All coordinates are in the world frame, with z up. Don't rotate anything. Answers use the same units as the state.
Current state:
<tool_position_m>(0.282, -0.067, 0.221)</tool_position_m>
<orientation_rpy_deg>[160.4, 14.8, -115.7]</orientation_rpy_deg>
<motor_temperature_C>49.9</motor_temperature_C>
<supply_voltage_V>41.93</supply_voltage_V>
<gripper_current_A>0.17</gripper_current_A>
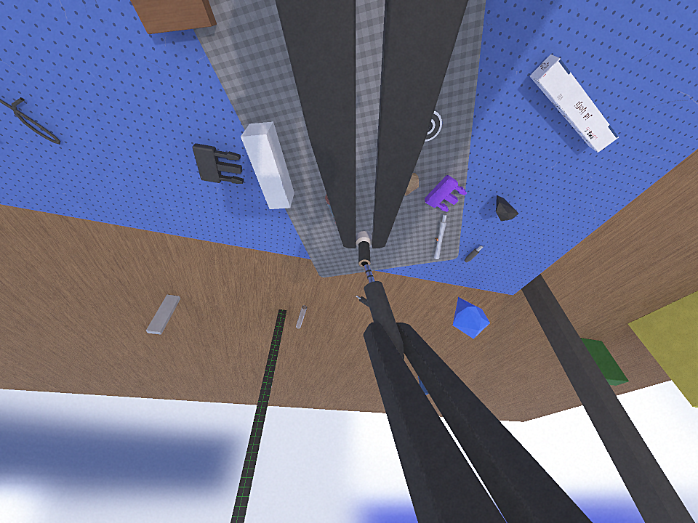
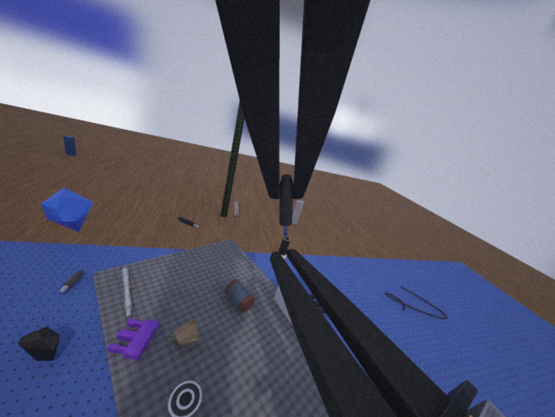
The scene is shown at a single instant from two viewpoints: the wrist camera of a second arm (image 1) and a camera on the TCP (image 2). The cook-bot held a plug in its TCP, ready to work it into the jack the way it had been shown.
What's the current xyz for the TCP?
(0.282, -0.067, 0.221)
